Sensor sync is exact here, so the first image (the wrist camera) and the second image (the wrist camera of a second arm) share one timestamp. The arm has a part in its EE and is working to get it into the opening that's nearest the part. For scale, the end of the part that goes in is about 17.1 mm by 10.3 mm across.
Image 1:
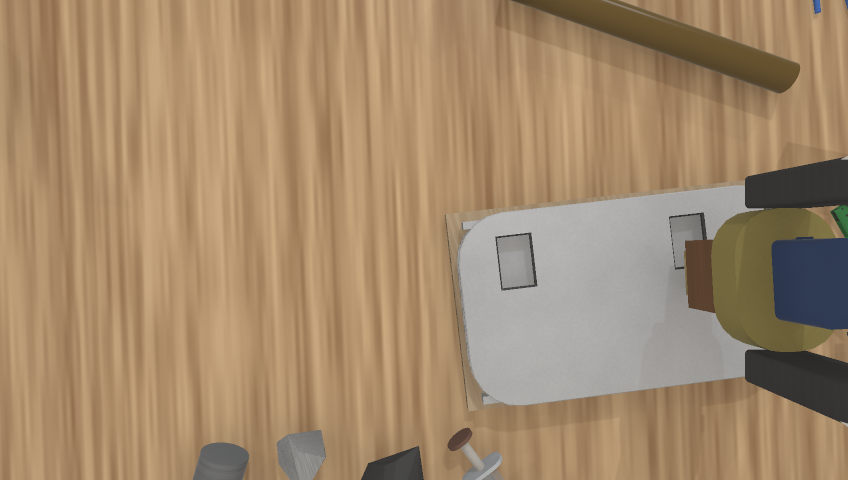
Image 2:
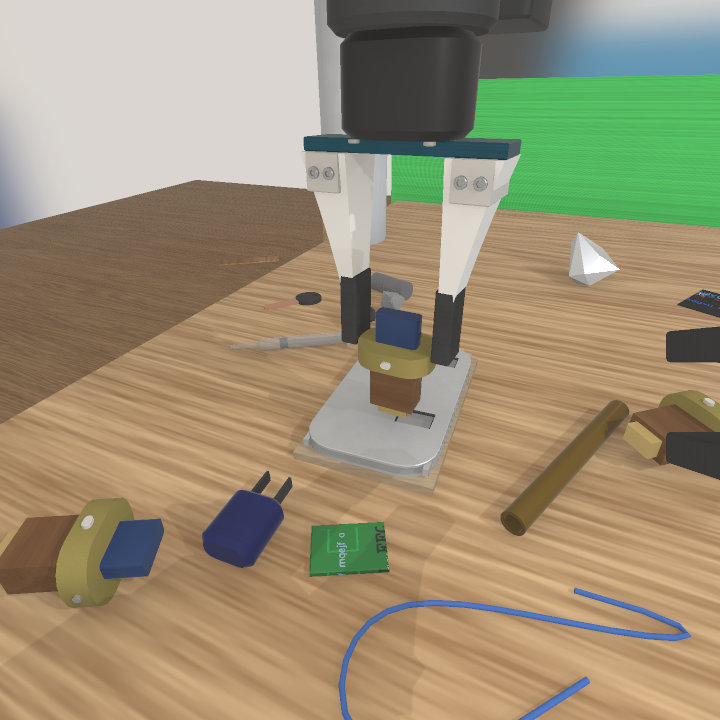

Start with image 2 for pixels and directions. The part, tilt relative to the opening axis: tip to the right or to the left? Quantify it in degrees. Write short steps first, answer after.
Tip at (395, 410)
50 mm back along its center line: (397, 334)
If it were straight, that would be at (396, 334)
The difference has a component of 1.2 px to the right
At about 1.9 px/mm, that's 1.2 / 1.9 = 0.6 mm
Its back end leans asin(0.6 / 50) = 1° that way, so its tip points to the left
Answer: Left, 1 degree
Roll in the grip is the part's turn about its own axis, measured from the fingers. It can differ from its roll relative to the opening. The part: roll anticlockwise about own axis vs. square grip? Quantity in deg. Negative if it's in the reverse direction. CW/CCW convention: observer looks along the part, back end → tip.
3
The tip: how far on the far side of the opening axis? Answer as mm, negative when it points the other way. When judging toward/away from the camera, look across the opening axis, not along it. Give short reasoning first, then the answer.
Image 2: tip at (395, 410), opening at (415, 417)
Image 1: tip at (697, 272), opening at (689, 241)
Let g be the gap along the axis, d the offset away from image 2's camera, and s the offset to the right in image 2
s ≈ -11.7 mm
In image 2 it looks 3.8 mm out along the axis: 0.79 g + 0.61 d + 0.02 s = 3.8
In image 1 it looks 2.6 mm out along the axis: 0.51 g - 0.8 d - 0.32 s = 2.6
Solving: g = 2.7 mm, d = 3.1 mm
Answer: 3.1
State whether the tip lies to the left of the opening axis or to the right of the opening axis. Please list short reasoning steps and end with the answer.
Tip at (395, 410), opening at (415, 417)
Gap along the axis ≈ 2.6 mm
Pushed straight in, it lands at (394, 413)
Its miss has a component of 20.3 px to the left
Scale that way ≈ 1.73 px/mm
Offset = 20.3 / 1.73 = 11.7 mm
Answer: Left
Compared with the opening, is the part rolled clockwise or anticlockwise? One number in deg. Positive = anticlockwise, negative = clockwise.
-4
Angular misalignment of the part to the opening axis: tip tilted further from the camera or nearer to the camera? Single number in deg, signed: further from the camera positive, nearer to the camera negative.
0
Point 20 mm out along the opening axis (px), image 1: (722, 240)
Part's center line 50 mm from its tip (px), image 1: (801, 280)
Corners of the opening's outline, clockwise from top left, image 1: (670, 217), (702, 214), (708, 264), (676, 267)
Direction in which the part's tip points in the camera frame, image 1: [-0.04, 0.02, 1.00]
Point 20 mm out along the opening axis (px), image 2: (416, 389)
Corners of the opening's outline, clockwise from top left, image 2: (402, 408), (434, 414), (428, 428), (395, 420)
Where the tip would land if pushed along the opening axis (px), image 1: (693, 271)
